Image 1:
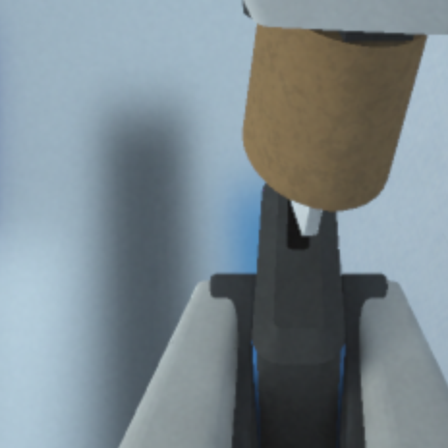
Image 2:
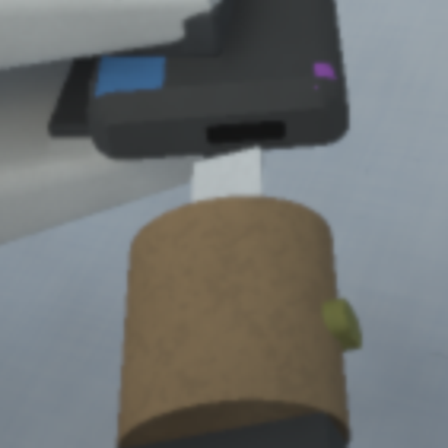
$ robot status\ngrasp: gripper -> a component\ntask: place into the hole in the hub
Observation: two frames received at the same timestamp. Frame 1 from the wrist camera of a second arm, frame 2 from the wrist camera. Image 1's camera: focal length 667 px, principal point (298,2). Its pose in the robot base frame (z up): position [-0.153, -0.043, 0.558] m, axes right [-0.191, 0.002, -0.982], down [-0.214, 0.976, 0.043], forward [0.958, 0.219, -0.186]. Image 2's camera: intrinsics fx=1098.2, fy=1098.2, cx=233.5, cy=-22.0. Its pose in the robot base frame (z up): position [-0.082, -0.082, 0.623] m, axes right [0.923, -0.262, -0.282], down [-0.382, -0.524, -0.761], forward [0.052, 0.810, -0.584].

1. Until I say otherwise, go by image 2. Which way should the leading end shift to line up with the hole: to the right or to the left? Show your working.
Leading end at (229,159), hole at (245,132)
Gap along the axis ≈ 3.4 mm
Pushed straight in, it lands at (229,136)
Its miss has a component of 16.5 px to the left
Scale that way ≈ 9.69 px/mm
Offset = 16.5 / 9.69 = 1.7 mm
Answer: Right
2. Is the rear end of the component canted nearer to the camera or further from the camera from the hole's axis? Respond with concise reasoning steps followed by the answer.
If it were straight, the component would be seen about 44° from end-on
It's seen about 52° from end-on
Its rear end leans 52 - 44 = 8° further from the camera, so its leading end points nearer to the camera
Answer: Further
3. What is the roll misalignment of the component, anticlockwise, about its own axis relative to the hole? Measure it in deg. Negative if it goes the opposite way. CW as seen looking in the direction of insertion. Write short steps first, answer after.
Across its leading end, its midline runs from (195,168) to (263,151)
Matched to the hole, that would run from (193,162) to (265,157)
So it's rolled about 15° anticlockwise
Answer: 15
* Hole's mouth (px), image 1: (298,222)
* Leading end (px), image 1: (301,212)
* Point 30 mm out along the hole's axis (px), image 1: (298,4)
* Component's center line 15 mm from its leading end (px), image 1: (322,109)
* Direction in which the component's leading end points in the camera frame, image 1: [-0.15, 0.87, 0.47]
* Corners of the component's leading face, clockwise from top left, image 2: (192,163), (260,146), (265,156), (199,172)
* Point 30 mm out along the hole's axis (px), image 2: (249,386)
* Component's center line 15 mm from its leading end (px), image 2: (230,292)
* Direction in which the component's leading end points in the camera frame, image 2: [-0.01, -0.68, 0.73]
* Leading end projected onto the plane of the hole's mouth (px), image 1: (301,233)
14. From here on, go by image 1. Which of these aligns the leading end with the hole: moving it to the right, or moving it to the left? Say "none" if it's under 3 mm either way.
none
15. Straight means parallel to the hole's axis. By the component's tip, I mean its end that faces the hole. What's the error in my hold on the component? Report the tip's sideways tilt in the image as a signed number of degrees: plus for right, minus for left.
-8°
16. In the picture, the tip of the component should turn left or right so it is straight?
right
